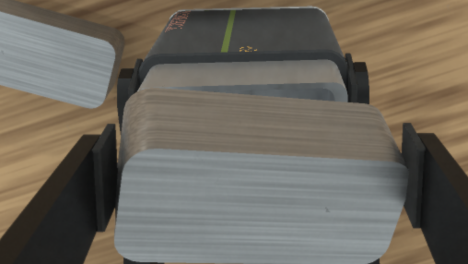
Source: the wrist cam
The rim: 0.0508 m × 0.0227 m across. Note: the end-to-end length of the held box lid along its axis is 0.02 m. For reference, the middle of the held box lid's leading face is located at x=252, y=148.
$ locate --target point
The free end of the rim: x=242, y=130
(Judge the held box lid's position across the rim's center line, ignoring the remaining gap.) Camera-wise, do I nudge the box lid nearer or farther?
farther
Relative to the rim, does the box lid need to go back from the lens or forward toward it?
Back from the lens, 3 mm.
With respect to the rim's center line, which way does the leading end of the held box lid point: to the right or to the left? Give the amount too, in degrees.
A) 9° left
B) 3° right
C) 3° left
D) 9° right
A
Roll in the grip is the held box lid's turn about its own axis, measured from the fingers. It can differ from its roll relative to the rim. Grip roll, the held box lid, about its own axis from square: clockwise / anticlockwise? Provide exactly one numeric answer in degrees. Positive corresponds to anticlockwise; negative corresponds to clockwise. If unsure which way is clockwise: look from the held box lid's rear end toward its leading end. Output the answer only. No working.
-11
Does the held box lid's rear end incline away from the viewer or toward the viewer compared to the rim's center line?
Away
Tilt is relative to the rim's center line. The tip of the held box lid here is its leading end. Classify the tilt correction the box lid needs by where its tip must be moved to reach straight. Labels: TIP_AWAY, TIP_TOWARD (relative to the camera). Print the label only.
TIP_AWAY
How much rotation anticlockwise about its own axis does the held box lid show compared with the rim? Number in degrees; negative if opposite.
-11
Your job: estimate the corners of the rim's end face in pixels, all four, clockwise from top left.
x=132, y=88, x=347, y=81, x=347, y=171, x=139, y=178
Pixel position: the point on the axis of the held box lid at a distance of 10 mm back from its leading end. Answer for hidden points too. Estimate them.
x=258, y=178
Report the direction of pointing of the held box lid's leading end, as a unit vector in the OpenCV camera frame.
[-0.18, -0.51, 0.84]
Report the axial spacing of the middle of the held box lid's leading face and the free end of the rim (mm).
19 mm
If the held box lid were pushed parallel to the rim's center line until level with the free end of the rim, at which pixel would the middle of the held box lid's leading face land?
x=253, y=119
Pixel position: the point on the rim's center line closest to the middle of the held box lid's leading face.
x=240, y=160
